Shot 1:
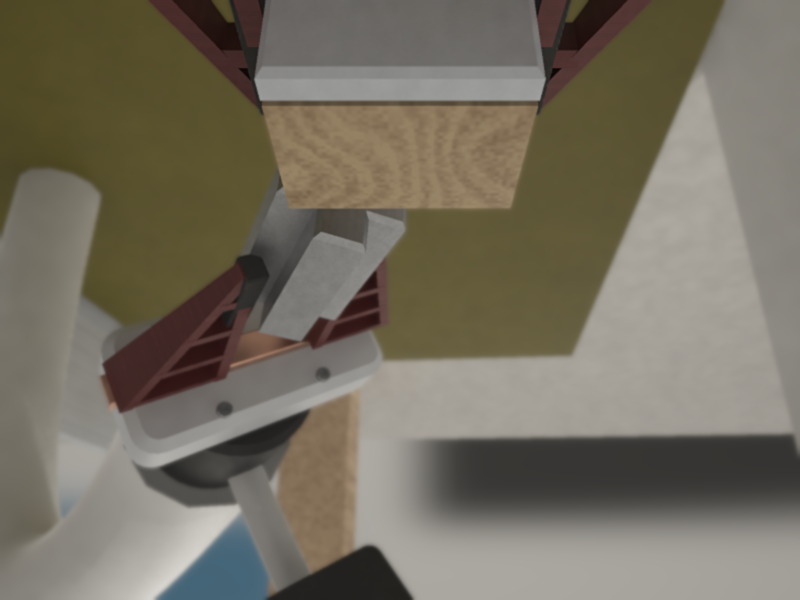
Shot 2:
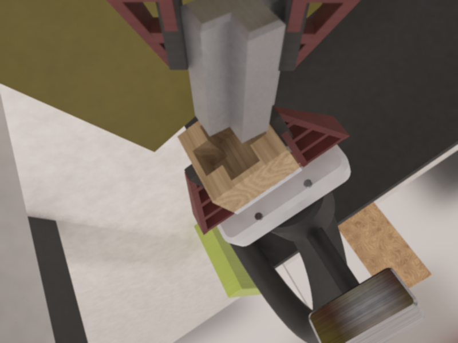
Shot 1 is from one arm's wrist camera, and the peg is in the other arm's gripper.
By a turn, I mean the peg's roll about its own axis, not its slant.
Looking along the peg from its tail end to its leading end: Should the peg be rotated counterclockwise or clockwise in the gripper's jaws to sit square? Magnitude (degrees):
Clockwise, 31 deg
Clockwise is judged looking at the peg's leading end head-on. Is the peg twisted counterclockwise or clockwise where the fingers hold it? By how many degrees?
Clockwise, 31 deg
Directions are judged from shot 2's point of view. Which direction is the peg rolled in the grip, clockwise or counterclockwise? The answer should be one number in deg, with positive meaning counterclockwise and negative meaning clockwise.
31
